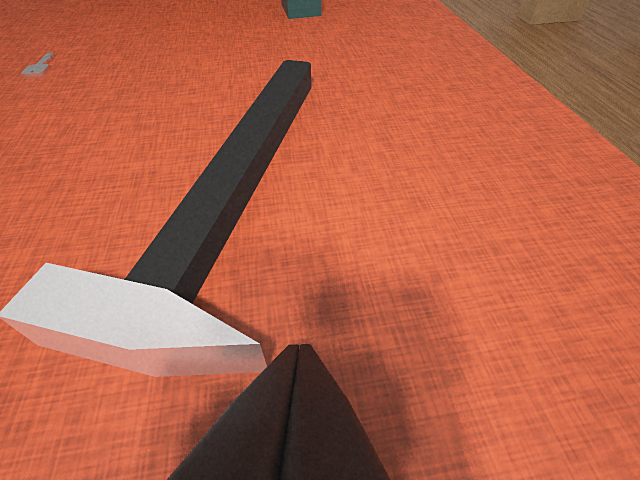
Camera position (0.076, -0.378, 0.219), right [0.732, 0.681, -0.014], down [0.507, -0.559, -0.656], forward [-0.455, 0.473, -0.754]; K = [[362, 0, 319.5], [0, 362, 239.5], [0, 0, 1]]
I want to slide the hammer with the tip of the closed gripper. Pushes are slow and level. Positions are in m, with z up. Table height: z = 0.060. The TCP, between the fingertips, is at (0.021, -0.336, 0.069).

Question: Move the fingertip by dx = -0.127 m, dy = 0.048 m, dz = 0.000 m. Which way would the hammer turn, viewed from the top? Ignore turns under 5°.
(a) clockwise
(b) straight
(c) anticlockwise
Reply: c

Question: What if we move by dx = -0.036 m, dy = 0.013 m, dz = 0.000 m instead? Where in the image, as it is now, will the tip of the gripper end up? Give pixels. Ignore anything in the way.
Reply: (267, 284)

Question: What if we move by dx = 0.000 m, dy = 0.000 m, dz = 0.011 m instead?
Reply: (298, 337)
